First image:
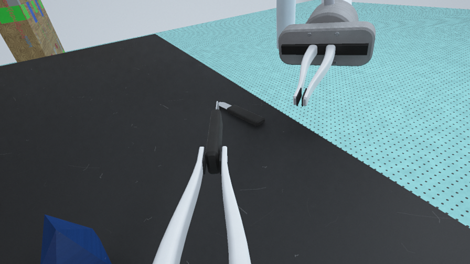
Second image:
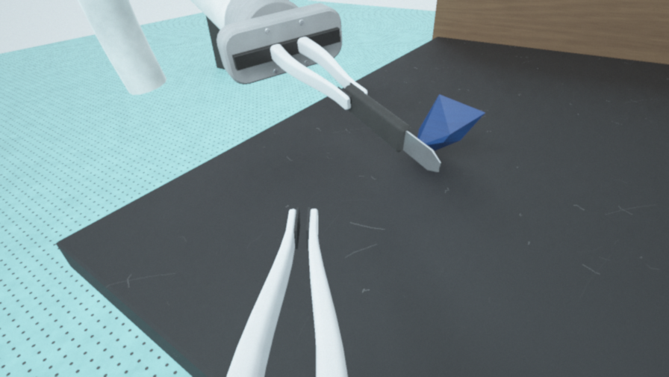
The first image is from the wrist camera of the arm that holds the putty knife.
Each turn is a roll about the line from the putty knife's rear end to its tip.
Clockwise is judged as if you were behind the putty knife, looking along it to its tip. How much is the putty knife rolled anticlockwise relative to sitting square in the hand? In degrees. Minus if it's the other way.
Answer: +5.8
